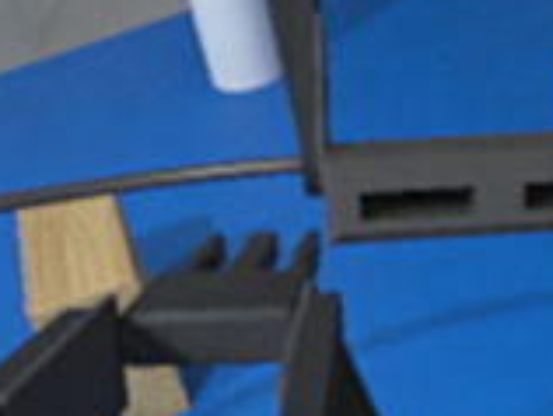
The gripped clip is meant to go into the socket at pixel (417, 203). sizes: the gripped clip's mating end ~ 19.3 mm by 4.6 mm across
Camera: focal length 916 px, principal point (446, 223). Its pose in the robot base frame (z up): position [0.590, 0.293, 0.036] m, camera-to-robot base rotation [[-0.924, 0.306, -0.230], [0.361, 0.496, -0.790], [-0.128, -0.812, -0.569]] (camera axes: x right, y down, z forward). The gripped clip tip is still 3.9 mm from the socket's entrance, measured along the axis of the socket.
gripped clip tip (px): (267, 244)
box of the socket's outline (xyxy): [357, 185, 477, 222]
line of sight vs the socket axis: 11°
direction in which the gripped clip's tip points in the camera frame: [0.02, -0.31, 0.95]
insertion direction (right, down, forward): [-0.07, -0.20, 0.98]
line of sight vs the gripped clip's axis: 23°
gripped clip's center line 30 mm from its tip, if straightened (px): (239, 295)
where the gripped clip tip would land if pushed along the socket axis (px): (270, 239)
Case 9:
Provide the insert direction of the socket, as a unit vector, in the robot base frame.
[-0.22, -0.90, -0.38]
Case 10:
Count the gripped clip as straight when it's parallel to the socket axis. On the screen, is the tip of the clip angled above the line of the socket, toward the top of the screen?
Yes
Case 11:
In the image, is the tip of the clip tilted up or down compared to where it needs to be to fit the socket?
up
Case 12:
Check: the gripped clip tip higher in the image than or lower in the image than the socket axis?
lower
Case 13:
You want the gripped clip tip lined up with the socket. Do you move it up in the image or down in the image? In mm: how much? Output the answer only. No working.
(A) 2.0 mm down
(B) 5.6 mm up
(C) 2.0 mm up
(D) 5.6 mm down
B
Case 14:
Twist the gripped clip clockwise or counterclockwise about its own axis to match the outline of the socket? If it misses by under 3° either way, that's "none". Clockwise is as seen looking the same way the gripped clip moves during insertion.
none
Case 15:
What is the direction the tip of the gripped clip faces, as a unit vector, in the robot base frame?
[-0.33, -0.90, -0.29]
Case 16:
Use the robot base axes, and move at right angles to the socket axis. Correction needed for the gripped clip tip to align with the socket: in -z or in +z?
+z
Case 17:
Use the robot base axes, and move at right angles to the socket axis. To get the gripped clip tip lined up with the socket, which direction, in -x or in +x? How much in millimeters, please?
-x, 24.5 mm
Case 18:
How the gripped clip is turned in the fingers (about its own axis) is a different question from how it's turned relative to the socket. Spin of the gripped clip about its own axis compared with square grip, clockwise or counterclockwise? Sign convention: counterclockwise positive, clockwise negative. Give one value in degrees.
0
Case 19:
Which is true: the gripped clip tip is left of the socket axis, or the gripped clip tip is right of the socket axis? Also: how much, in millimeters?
left, 24.5 mm
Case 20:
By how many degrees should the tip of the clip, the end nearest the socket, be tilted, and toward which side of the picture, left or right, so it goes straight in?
5° to the left
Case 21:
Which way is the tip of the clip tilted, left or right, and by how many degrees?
Right, 5 degrees
